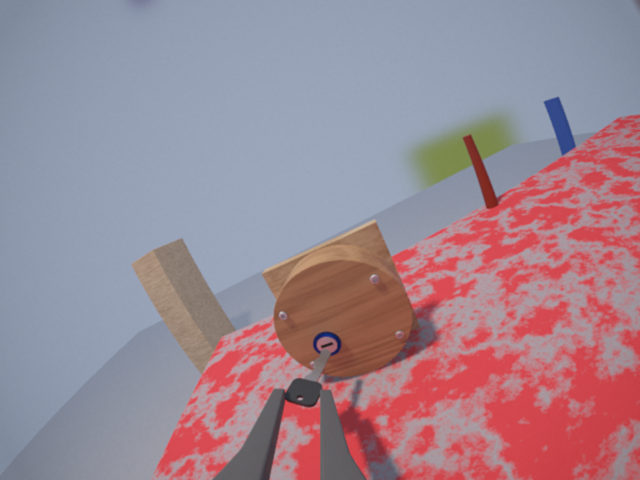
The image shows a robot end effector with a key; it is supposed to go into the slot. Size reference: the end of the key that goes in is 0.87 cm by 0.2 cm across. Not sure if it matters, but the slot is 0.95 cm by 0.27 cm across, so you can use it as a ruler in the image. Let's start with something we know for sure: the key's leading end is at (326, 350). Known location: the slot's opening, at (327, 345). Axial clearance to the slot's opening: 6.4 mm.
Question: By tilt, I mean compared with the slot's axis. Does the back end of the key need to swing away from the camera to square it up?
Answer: No
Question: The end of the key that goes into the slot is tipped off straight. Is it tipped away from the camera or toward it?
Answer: toward
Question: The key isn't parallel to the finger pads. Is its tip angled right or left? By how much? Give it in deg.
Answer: 19 degrees right
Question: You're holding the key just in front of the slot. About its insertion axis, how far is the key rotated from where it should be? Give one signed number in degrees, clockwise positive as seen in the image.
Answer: +26°
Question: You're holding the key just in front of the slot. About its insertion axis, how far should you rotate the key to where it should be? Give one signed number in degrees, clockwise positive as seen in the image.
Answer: -26°
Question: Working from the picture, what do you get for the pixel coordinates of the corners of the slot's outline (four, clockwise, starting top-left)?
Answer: (320, 345), (332, 341), (333, 344), (321, 348)
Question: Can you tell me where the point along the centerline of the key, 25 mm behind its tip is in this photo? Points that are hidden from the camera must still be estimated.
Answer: (313, 373)
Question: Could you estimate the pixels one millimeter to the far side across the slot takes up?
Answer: 1.1
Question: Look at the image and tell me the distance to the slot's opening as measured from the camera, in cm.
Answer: 20.3 cm
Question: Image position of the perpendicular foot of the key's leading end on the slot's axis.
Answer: (326, 350)
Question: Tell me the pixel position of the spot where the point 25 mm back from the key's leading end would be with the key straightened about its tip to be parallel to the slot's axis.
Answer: (322, 373)
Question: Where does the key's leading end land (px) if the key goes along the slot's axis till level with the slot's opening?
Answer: (326, 344)
